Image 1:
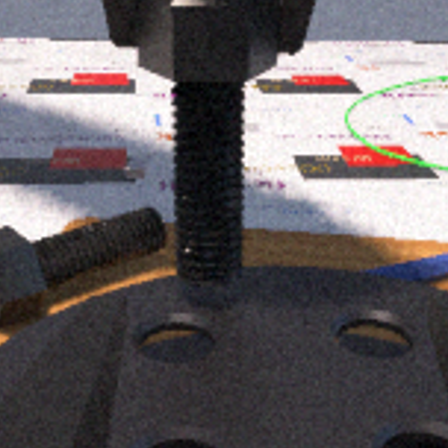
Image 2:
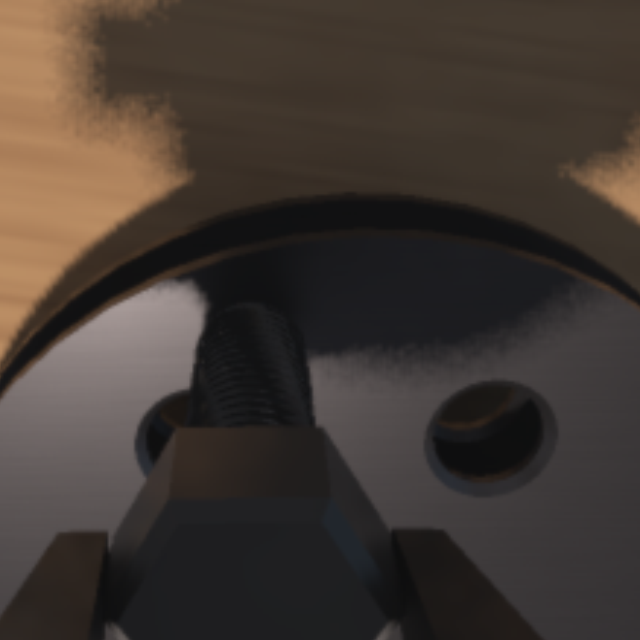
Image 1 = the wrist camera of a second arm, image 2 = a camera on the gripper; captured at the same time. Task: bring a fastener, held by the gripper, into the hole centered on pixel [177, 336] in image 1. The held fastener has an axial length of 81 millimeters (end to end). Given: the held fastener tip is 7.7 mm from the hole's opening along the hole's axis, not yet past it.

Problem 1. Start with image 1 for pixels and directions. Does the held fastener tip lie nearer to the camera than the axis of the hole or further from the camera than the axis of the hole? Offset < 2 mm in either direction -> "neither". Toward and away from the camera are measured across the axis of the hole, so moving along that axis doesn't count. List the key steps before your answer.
Image 1: tip at (209, 272), hole at (177, 336)
Image 2: tip at (250, 353), hole at (200, 447)
Let g be the gap along the axis, d the offset away from image 1's camera, and s the offset to the right in image 1
s ≈ 8.8 mm
In image 1 it looks 18.7 mm out along the axis: 0.83 g + 0.55 d - 0.01 s = 18.7
In image 2 it looks -16.6 mm out along the axis: 0.46 g - 0.89 d - 0.02 s = -16.6
Solving: g = 7.8 mm, d = 22.5 mm
=> further
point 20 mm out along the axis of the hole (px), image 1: (177, 272)
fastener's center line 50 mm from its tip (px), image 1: (208, 106)
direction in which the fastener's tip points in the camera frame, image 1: [-0.01, 0.89, 0.46]
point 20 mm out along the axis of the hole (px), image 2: (198, 499)
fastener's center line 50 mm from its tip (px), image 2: (251, 494)
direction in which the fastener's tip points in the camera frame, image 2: [0.04, -0.47, 0.88]
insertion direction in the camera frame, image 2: [0.02, -0.48, 0.88]
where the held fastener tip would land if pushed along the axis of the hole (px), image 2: (249, 337)
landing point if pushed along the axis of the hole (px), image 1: (208, 295)
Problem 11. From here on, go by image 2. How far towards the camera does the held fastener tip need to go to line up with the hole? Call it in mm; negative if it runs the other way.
-22.3
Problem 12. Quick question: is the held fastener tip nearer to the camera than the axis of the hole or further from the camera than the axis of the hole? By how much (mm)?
nearer, 22.3 mm
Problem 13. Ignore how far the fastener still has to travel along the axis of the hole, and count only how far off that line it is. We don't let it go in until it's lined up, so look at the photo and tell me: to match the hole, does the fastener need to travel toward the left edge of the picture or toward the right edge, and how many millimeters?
Toward the left edge, 9.3 mm
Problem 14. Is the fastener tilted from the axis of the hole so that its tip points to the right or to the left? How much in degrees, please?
right, 1°
